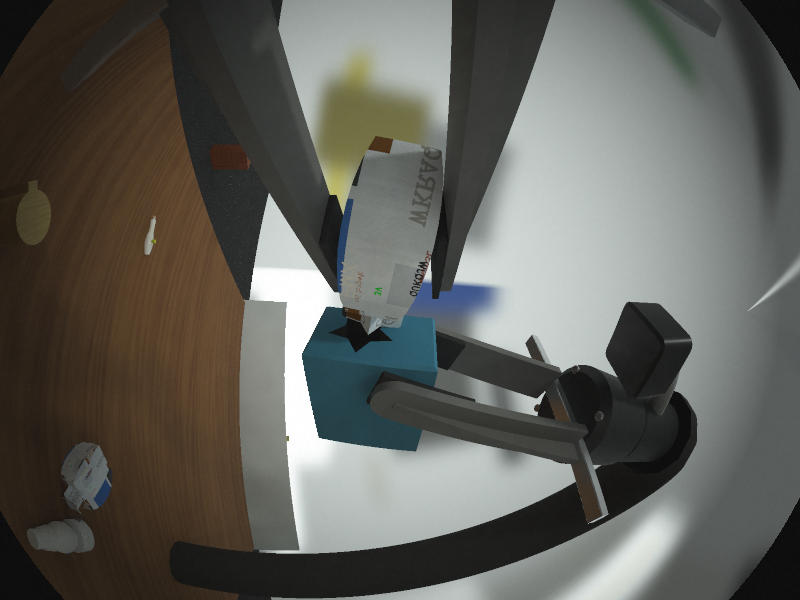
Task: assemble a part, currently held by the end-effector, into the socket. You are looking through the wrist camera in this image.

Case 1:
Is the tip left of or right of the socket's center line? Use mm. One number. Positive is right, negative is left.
4
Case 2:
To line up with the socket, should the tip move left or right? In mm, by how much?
Left, 4 mm
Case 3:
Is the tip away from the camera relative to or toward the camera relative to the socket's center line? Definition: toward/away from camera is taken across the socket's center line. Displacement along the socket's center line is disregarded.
Away
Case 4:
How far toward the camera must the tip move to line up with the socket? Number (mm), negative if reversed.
7
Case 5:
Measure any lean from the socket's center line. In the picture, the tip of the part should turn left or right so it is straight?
right
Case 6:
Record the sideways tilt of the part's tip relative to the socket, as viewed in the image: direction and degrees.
Left, 7°
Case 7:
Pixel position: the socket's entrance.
(361, 330)
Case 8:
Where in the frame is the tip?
(372, 316)
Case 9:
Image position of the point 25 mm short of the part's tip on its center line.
(383, 261)
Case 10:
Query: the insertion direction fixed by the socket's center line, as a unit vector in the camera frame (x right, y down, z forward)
[-0.08, 0.86, 0.50]
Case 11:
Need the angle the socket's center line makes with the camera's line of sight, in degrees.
52°
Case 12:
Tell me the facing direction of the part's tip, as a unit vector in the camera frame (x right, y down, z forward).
[-0.21, 0.84, 0.50]
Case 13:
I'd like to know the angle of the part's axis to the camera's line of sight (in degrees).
54°
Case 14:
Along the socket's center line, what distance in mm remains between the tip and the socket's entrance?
2 mm
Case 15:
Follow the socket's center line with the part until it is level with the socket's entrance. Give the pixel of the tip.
(371, 320)
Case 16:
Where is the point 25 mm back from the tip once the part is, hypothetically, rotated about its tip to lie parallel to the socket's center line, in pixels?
(374, 259)
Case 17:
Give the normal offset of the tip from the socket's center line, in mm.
8 mm
